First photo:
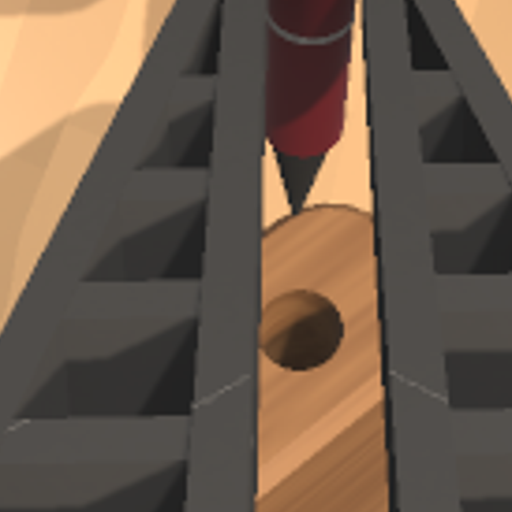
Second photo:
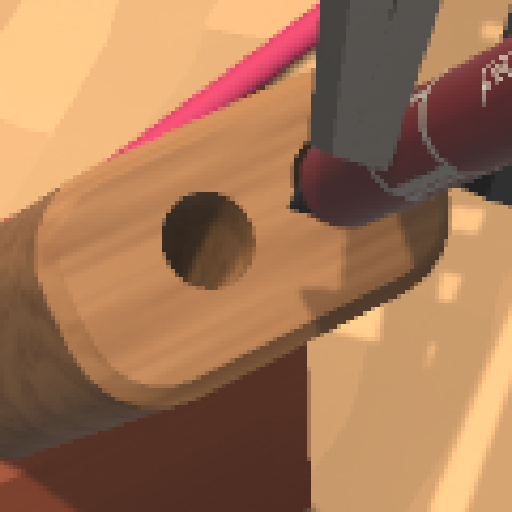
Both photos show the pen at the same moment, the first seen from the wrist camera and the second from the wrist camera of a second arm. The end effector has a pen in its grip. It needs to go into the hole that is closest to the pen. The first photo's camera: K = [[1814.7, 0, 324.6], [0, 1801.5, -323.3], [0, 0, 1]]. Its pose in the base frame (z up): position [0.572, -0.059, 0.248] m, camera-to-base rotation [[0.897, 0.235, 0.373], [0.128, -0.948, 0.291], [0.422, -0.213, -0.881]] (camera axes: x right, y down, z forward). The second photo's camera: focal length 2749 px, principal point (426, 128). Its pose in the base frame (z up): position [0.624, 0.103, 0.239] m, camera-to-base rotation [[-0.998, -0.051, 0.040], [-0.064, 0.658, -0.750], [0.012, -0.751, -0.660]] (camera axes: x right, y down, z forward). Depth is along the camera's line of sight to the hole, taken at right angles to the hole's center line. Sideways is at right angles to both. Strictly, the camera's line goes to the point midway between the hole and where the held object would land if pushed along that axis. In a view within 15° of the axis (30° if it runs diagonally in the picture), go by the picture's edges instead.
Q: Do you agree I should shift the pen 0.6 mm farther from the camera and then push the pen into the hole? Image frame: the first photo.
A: Not yet. That move goes the wrong way. Swing the pen's tail end 4° left and 3° closer to the camera, pivoting on its leading end. Move the pen 0.6 mm closer to the camera. Then push it straight in.
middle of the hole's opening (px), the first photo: (299, 329)
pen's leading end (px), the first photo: (295, 213)
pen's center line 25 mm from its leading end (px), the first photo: (308, 37)
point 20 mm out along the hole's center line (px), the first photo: (296, 220)
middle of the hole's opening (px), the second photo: (208, 240)
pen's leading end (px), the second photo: (292, 206)
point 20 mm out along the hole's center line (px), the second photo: (292, 199)
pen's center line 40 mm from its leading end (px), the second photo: (471, 120)
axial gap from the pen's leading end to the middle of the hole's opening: 20.3 mm
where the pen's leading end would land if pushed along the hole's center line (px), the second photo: (208, 246)
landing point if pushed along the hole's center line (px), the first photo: (299, 324)
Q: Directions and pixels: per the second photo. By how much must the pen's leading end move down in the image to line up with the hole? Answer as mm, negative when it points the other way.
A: -0.5
